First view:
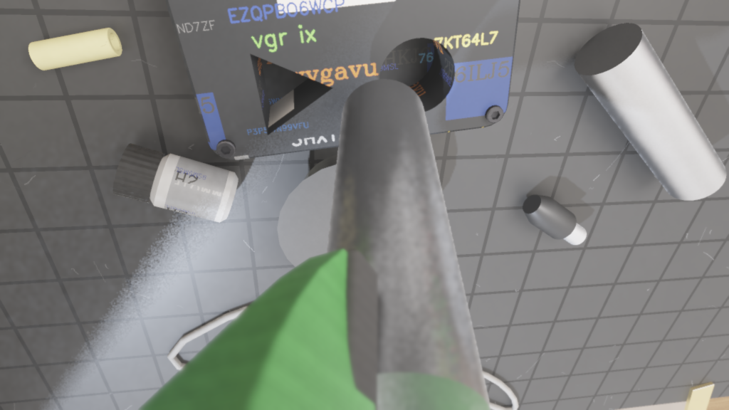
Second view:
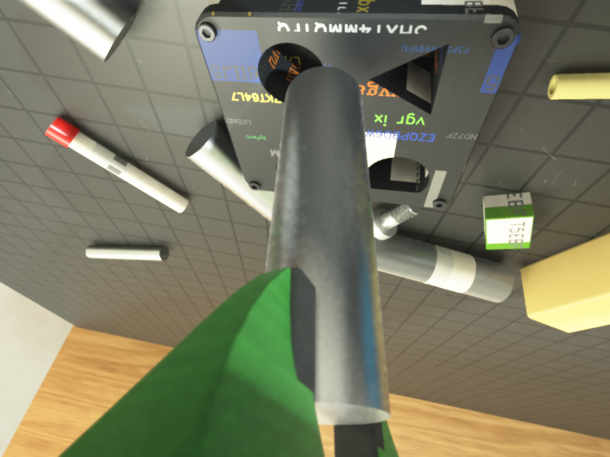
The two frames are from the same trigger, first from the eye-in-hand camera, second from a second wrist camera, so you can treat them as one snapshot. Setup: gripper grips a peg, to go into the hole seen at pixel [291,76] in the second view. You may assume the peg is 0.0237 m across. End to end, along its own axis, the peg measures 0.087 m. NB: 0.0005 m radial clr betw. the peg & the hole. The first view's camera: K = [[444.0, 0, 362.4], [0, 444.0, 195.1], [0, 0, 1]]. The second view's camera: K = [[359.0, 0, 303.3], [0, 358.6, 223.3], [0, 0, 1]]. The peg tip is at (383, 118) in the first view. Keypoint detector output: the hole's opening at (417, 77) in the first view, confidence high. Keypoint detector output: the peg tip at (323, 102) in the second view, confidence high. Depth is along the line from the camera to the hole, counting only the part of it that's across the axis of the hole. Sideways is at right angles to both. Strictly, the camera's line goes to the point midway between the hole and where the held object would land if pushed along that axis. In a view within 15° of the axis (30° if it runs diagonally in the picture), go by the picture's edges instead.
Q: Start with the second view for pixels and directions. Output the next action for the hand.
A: Tilt the peg's rear end 8 deg left and 5 deg to the far side, pivoting on its tip. Move the peg 12.5 mm left and 8.5 mm to the far side. Then guide it straight in.

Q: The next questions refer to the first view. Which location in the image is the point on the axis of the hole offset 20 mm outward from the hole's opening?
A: (434, 101)

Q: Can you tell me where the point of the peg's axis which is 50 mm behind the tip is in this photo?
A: (389, 235)

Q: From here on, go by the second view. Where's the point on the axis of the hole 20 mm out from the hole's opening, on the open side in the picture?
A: (278, 113)

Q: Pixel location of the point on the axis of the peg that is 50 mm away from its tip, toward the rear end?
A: (321, 235)

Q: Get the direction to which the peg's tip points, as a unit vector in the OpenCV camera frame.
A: [0.04, -0.81, 0.59]

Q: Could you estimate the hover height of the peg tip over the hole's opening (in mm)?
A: 18.2 mm

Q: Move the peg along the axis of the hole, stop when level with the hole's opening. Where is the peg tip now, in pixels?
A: (332, 67)

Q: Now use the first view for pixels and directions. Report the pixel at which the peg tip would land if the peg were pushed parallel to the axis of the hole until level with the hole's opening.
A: (373, 95)
